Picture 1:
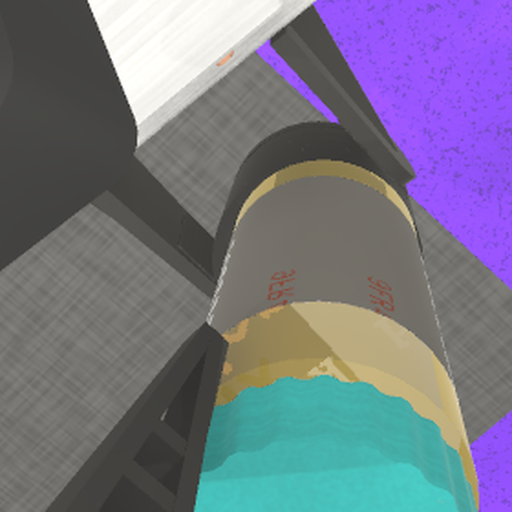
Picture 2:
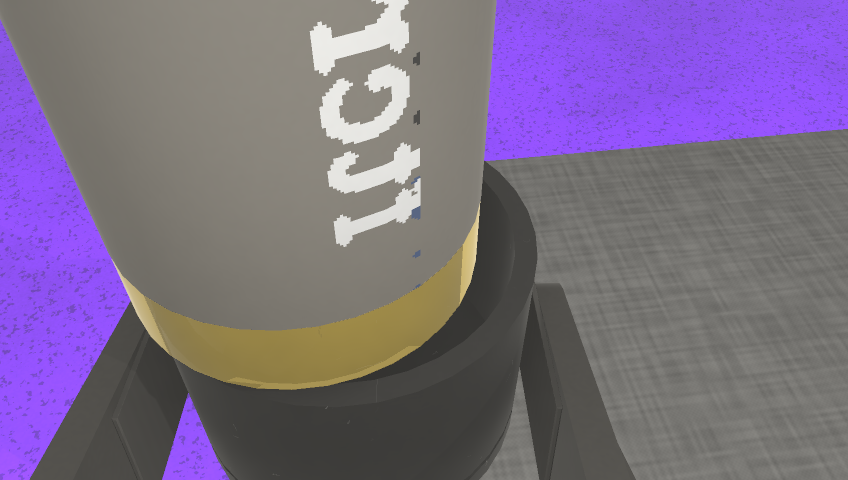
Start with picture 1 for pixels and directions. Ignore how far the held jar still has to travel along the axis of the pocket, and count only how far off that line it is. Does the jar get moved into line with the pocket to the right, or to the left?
left
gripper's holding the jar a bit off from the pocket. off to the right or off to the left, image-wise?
to the right
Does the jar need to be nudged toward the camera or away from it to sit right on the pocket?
Away from it
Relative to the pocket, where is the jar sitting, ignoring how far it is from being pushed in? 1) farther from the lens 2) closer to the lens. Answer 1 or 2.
2
